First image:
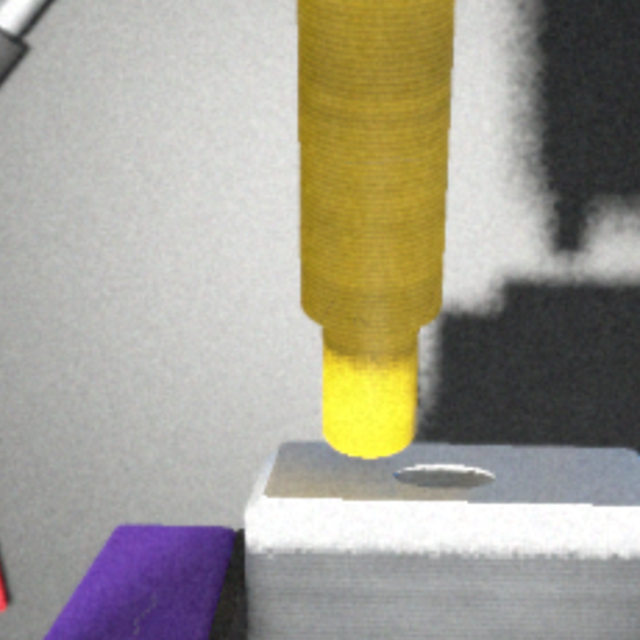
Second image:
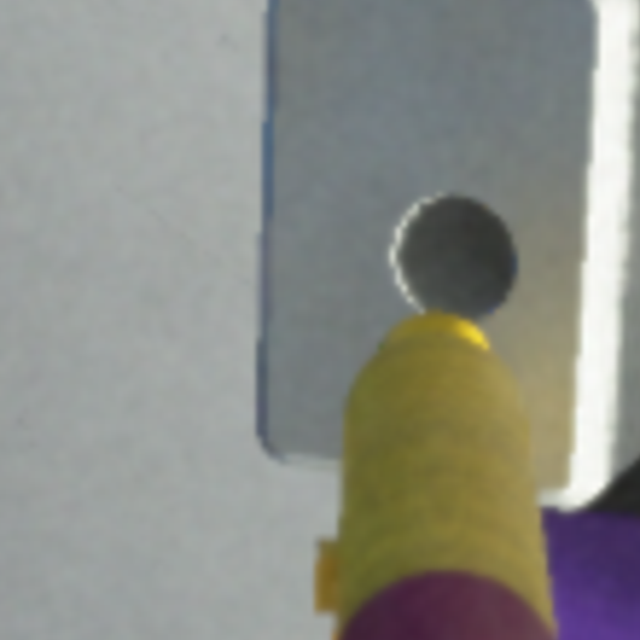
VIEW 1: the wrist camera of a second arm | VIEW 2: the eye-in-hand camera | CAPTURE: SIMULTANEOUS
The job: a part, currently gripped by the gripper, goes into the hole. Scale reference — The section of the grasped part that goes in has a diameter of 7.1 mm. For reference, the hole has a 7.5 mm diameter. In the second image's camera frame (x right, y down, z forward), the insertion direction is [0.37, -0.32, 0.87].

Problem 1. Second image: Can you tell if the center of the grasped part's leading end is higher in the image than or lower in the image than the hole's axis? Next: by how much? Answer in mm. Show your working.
Tip at (433, 369), hole at (455, 260)
Gap along the axis ≈ 3.3 mm
Pushed straight in, it lands at (453, 356)
Its miss has a component of 96.4 px down in the image
Scale that way ≈ 16.57 px/mm
Offset = 96.4 / 16.57 = 5.8 mm
So: 5.8 mm lower
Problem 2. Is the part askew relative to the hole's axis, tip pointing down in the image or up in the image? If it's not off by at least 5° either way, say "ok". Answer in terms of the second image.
ok
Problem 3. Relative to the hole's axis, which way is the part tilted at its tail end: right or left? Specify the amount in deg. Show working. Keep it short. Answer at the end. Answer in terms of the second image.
Tip at (433, 369)
30 mm back along its center line: (439, 521)
If it were straight, that would be at (225, 505)
The difference has a component of 200.2 px right
At about 18.31 px/mm, that's 200.2 / 18.31 = 10.9 mm
Its tail end leans asin(10.9 / 30) = 21° that way, so its tip points left
So: 21° right
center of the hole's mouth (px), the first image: (444, 476)
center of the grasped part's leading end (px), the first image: (369, 432)
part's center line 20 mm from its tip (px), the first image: (373, 187)
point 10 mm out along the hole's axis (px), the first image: (448, 346)
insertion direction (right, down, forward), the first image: [-0.02, 0.96, 0.27]
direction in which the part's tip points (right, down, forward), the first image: [-0.02, 0.80, 0.60]
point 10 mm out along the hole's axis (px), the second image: (393, 296)
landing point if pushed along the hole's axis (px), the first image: (368, 475)
